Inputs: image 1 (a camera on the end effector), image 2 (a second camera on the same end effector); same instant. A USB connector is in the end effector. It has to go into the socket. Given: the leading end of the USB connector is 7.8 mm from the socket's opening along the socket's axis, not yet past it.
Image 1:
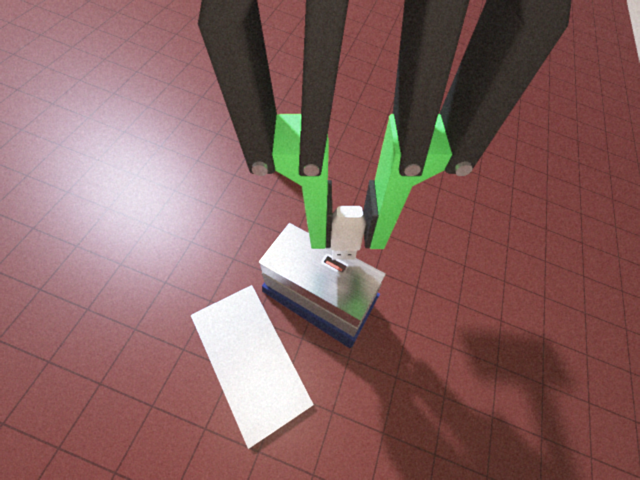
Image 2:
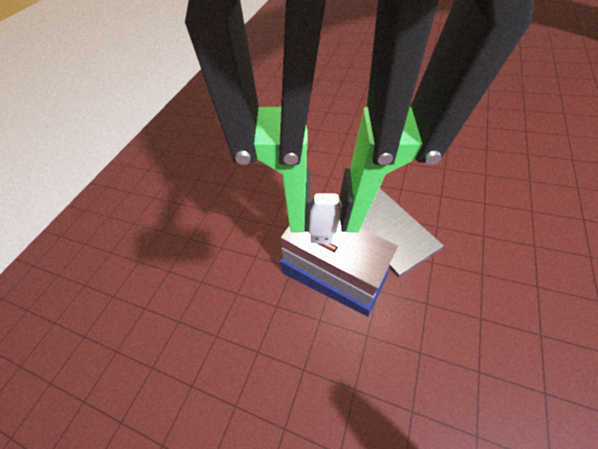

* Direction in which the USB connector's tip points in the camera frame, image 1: [0.00, 0.51, 0.86]
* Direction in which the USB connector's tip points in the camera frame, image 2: [0.00, 0.51, 0.86]

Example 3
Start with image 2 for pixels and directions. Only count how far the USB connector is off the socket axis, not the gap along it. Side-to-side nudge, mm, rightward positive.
4 mm

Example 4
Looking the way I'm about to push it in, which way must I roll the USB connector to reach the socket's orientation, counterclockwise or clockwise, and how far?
Clockwise, 31°.

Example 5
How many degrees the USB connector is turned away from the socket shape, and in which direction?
31° counterclockwise

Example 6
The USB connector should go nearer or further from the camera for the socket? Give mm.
Further, 1 mm.

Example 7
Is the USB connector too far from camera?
No

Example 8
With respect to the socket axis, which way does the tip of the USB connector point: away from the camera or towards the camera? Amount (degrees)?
0°
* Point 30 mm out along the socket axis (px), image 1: (338, 235)
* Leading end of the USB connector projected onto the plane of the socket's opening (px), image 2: (320, 246)
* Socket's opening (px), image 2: (327, 245)
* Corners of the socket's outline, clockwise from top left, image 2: (319, 237), (338, 246), (334, 253), (315, 243)
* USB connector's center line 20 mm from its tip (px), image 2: (323, 221)
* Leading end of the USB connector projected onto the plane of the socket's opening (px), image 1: (342, 262)
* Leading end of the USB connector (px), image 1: (343, 256)
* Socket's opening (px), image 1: (334, 264)
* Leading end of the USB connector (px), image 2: (320, 240)
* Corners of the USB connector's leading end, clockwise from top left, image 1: (331, 252), (354, 252), (355, 259), (332, 259)

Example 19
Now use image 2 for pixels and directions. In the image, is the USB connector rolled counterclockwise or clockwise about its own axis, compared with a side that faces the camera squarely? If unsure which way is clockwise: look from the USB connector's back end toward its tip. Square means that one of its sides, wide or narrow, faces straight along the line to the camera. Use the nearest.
Counterclockwise
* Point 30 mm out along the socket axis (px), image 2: (331, 217)
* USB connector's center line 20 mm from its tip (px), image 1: (346, 235)

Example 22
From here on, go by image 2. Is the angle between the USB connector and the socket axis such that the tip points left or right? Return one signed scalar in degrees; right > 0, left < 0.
-1
